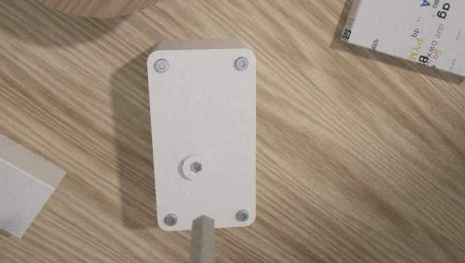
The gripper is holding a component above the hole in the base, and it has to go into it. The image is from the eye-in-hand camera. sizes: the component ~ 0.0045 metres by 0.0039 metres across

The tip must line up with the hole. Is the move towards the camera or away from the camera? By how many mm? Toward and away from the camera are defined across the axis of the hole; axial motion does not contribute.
29 mm away
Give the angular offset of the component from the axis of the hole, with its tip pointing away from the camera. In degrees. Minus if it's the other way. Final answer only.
0
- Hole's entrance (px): [195, 168]
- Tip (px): [203, 224]
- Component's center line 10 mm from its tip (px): [202, 260]
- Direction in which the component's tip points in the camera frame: [-0.06, -0.26, 0.96]
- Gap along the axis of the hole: 86 mm
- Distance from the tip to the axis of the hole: 29 mm
